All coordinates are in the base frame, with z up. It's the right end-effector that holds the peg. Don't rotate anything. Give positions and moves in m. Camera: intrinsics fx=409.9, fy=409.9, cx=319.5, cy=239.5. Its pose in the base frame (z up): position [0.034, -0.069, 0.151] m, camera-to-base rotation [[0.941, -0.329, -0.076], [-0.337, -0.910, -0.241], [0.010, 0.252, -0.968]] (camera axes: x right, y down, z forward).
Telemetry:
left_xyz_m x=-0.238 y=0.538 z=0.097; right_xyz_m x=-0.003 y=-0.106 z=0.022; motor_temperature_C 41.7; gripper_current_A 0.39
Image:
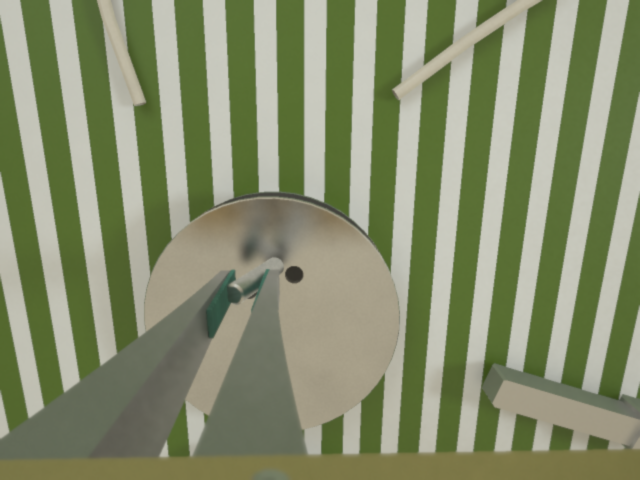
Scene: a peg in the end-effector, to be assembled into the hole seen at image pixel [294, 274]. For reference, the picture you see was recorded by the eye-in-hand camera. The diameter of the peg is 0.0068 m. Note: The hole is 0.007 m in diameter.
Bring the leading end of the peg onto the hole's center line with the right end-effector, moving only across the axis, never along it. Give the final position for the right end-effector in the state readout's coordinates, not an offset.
x=0.002 y=-0.112 z=0.022

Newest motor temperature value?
41.7 C
